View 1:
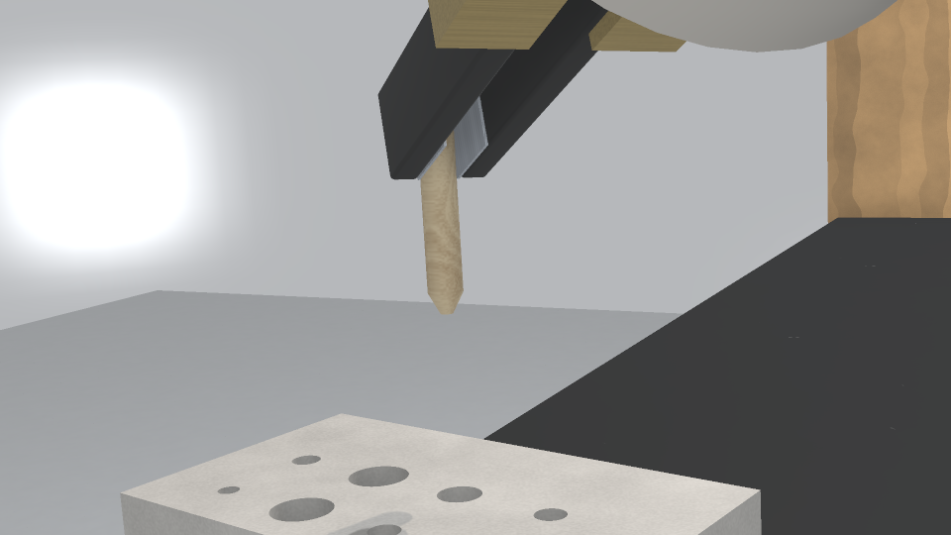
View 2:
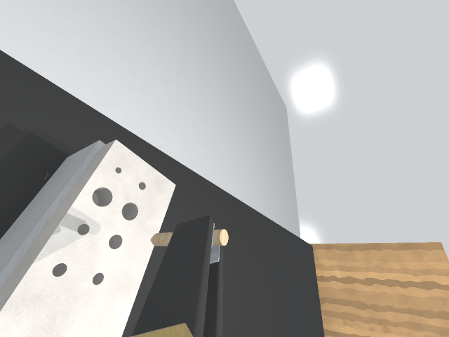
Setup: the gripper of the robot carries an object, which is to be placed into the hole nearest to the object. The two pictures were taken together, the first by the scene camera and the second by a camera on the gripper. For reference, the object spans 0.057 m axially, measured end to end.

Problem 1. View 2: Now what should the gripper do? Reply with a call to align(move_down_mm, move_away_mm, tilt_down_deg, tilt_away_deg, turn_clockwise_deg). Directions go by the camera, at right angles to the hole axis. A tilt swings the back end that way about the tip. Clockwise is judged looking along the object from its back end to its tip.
align(0.6, -0.6, 0, 0, 0)
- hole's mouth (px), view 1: (459, 494)
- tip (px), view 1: (446, 313)
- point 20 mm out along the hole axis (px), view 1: (454, 409)
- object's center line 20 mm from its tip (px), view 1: (441, 224)
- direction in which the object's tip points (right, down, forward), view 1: [0.06, 0.99, 0.16]
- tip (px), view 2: (152, 239)
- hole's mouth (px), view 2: (115, 241)
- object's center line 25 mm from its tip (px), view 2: (179, 238)
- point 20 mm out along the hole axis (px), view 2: (131, 241)
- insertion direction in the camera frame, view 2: [-0.84, 0.21, 0.51]
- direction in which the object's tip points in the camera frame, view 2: [-0.84, 0.21, 0.51]
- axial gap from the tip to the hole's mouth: 42.2 mm
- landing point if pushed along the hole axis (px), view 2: (116, 241)
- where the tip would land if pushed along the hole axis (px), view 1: (458, 493)
